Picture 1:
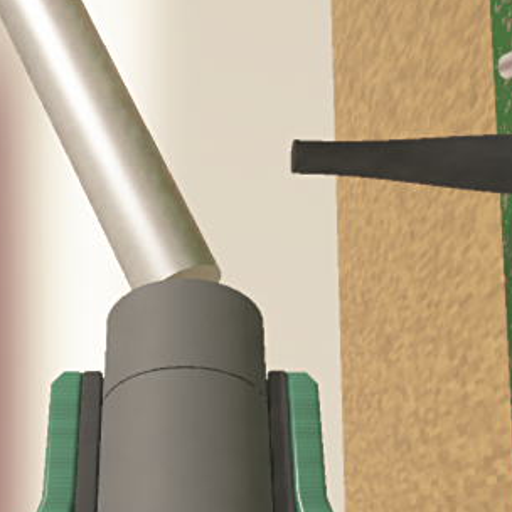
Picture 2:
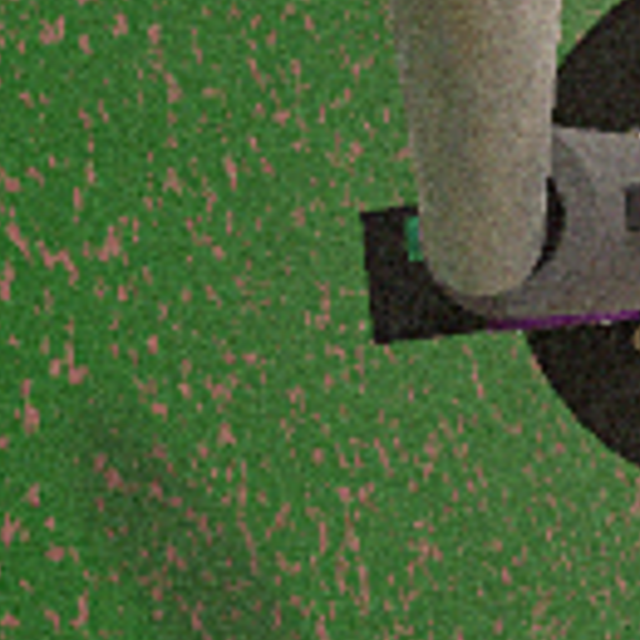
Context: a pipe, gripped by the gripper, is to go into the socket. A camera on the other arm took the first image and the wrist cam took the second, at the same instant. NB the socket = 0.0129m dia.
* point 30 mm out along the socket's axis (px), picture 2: [381, 217]

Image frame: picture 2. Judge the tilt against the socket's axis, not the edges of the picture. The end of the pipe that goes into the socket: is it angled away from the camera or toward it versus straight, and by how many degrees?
Away from the camera, 23°

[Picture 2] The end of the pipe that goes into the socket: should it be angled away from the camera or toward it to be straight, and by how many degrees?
Toward the camera, 23°
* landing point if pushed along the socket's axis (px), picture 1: [181, 335]
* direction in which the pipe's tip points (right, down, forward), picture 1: [0.42, 0.87, -0.26]
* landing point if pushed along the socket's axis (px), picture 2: [512, 237]

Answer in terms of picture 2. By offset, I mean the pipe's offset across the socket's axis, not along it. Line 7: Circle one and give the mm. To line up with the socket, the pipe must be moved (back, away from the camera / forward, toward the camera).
Back, away from the camera, 1 mm

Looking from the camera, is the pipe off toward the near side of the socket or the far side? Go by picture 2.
Near side
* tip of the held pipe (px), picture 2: [483, 237]
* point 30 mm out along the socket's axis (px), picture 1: [184, 162]
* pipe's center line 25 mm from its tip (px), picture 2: [481, 174]
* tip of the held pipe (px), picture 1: [181, 291]
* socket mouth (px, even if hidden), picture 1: [185, 327]

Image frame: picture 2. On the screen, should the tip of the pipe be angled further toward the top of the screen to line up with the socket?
Yes

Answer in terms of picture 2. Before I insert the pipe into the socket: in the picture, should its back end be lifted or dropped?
Dropped
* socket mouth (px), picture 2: [505, 220]
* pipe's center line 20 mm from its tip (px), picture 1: [124, 176]
